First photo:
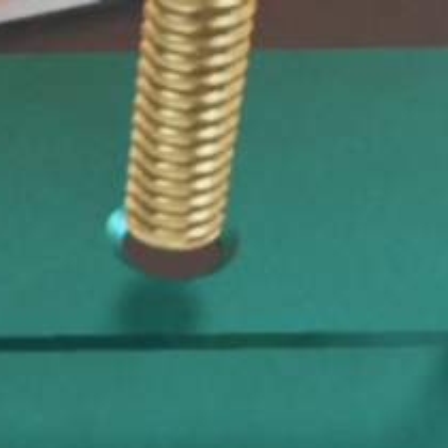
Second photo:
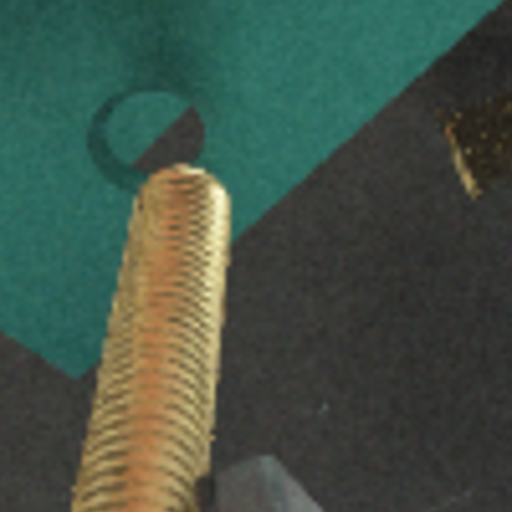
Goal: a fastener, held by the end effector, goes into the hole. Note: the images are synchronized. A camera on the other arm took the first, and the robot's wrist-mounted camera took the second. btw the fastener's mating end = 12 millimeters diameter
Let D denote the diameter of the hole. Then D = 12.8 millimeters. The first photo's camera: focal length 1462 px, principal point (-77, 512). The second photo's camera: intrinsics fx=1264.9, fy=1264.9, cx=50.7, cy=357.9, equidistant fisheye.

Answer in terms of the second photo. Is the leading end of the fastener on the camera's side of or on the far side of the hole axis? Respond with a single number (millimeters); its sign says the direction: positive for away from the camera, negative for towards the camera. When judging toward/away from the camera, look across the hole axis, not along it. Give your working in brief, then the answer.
The second photo: leading end at (183, 205), hole at (154, 141)
The first photo: leading end at (172, 225), hole at (172, 236)
Let g be the gap along the axis, d the offset away from the second photo's camera, and s the offset to the right in the second photo
s ≈ 3.5 mm
In the second photo it looks 7.9 mm out along the axis: 0.51 g + 0.86 d - 0.02 s = 7.9
In the first photo it looks 1.3 mm out along the axis: 0.77 g - 0.51 d - 0.38 s = 1.3
Solving: g = 6.9 mm, d = 5.2 mm
Final answer: 5.2
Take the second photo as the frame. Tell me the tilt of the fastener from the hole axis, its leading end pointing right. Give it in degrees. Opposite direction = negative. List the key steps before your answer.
Leading end at (183, 205)
50 mm back along its center line: (143, 476)
If it were straight, that would be at (186, 506)
The difference has a component of 44.0 px left
At about 10.88 px/mm, that's 44.0 / 10.88 = 4.0 mm
Its rear end leans asin(4.0 / 50) = 5° that way, so its leading end points right
Final answer: 5
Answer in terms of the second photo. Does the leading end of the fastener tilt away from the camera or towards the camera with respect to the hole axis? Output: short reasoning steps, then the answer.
If it were straight, the fastener would be seen about 34° from end-on
It's seen about 30° from end-on
Its rear end leans 34 - 30 = 4° towards the camera, so its leading end points away from the camera
Final answer: Away
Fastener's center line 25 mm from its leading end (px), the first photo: (196, 31)
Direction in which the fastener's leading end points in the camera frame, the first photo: [0.01, 0.71, 0.70]
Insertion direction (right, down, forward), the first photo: [0.02, 0.63, 0.78]
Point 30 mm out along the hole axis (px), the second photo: (152, 286)
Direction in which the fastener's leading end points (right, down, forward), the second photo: [0.16, -0.59, 0.79]
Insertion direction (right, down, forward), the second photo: [0.07, -0.65, 0.76]
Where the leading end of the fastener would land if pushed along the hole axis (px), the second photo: (182, 176)
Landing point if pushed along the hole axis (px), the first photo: (165, 268)
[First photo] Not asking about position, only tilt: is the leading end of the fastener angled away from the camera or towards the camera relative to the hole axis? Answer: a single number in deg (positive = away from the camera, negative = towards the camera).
-6
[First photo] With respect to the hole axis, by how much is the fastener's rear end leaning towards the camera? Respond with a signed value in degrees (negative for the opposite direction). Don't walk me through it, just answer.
-6
